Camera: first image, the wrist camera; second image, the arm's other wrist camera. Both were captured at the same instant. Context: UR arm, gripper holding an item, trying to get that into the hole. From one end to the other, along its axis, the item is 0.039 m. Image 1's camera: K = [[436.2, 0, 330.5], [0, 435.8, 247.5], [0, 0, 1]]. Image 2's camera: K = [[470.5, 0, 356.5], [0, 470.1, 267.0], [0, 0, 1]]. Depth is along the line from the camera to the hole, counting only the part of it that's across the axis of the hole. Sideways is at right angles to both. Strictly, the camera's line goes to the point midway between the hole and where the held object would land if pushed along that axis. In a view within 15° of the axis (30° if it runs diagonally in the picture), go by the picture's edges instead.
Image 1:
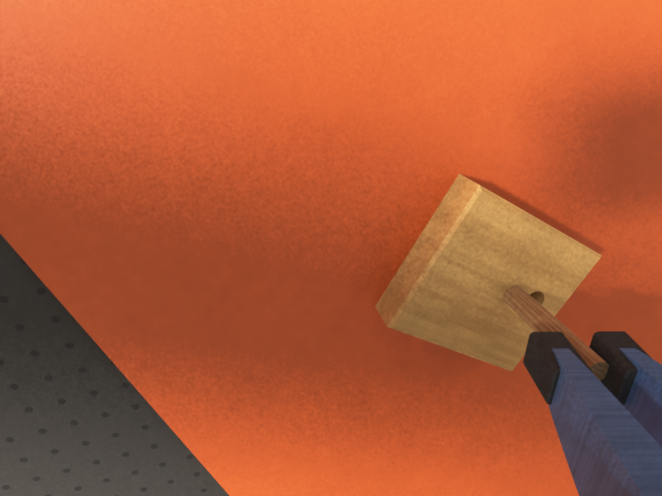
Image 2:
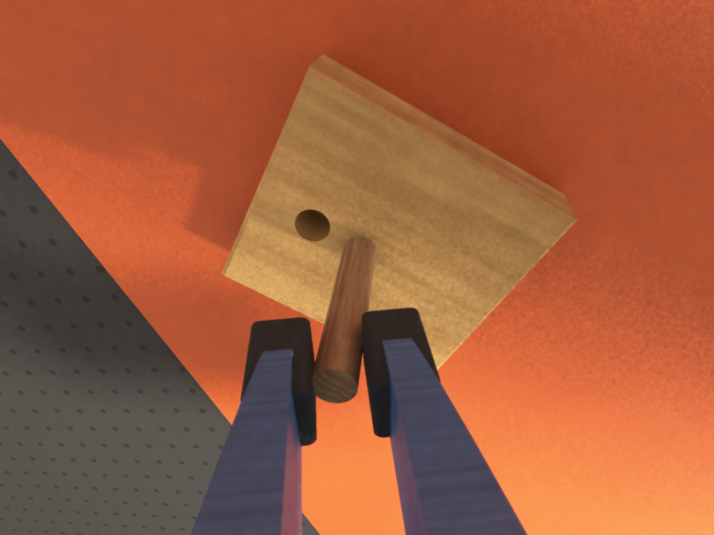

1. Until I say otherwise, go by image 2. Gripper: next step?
Shift the item 11 mm left and 1 mm to the near side. Then push it straight in.
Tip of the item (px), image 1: (512, 294)
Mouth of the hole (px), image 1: (534, 301)
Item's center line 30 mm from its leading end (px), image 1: (573, 351)
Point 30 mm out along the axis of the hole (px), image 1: (601, 356)
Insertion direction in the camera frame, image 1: [-0.23, -0.42, 0.88]
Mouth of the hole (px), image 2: (312, 225)
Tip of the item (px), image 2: (359, 250)
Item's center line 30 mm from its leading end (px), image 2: (341, 346)
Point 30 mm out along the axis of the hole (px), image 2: (271, 313)
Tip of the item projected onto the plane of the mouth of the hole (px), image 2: (360, 247)
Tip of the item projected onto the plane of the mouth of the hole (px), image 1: (510, 292)
